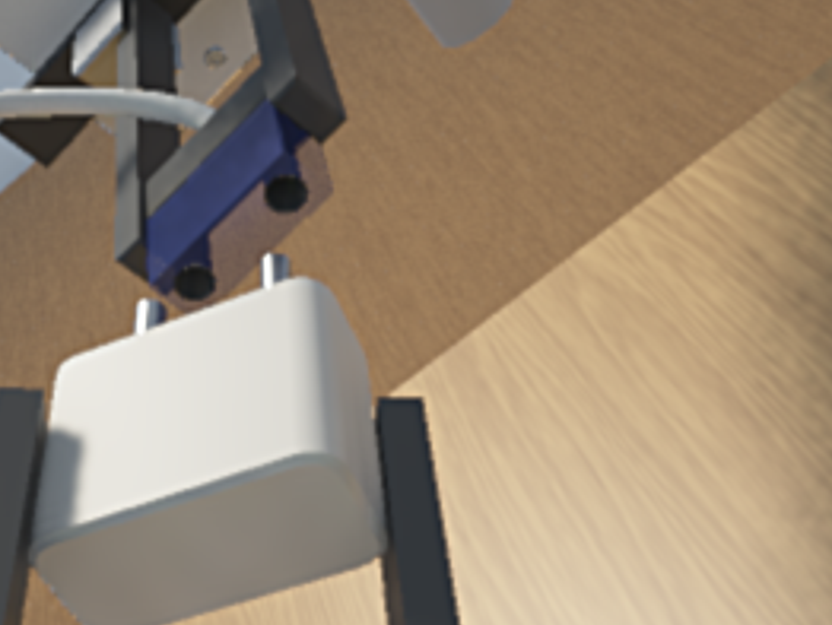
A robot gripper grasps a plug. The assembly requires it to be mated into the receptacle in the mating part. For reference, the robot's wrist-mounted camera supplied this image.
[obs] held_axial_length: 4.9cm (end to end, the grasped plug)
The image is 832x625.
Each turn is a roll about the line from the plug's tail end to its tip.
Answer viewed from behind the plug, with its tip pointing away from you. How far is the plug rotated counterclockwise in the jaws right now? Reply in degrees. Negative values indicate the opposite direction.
26
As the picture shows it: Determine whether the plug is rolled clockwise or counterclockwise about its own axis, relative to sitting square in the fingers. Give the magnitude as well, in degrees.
26° counterclockwise
